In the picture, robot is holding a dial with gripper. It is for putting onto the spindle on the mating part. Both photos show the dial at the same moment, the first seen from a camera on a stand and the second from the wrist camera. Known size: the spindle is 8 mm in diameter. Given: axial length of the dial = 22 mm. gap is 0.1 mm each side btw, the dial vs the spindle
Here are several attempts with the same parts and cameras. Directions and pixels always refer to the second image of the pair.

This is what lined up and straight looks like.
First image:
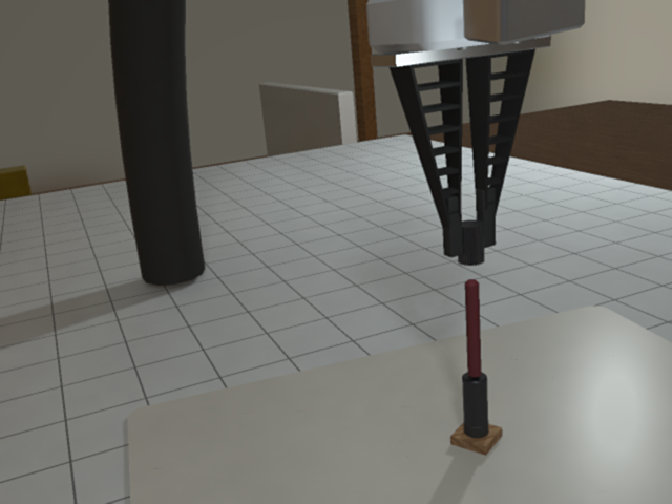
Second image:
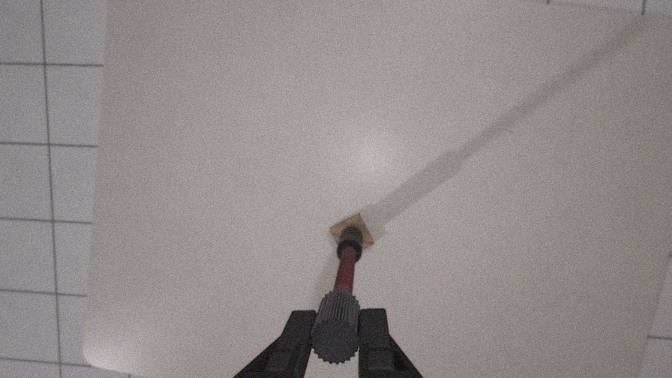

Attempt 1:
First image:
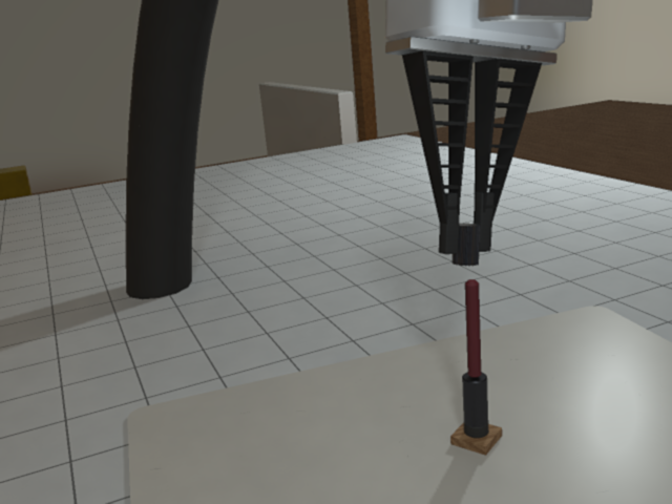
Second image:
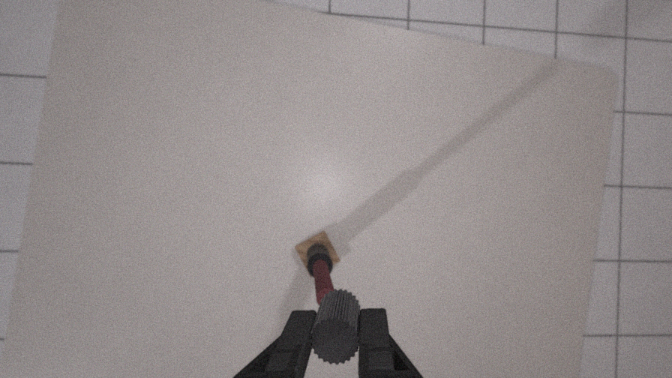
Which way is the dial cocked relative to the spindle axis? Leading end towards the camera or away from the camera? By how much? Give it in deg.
4° towards
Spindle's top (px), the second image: (326, 299)
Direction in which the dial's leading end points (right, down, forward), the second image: [0.08, -0.10, 0.99]
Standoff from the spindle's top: 10.9 mm

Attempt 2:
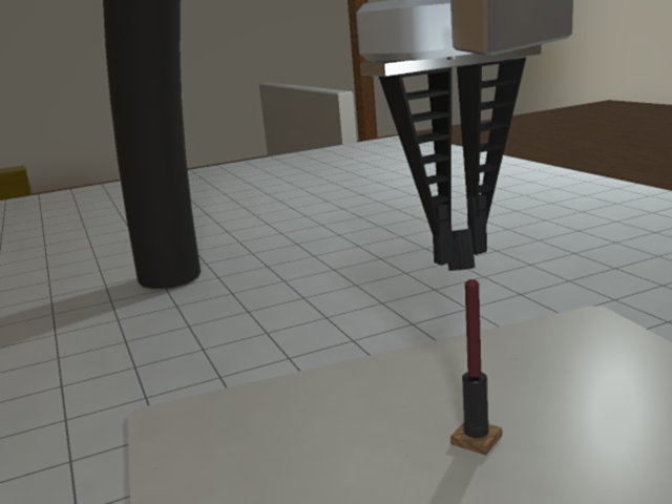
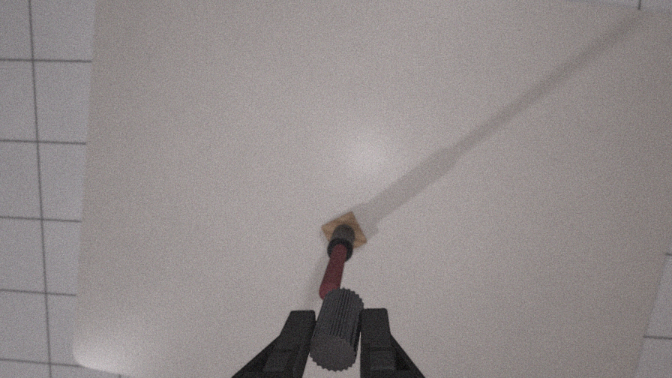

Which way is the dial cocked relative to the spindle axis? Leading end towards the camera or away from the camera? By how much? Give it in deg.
16° towards
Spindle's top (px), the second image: (328, 294)
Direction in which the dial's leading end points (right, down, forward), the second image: [0.17, -0.37, 0.91]
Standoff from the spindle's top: 8.3 mm
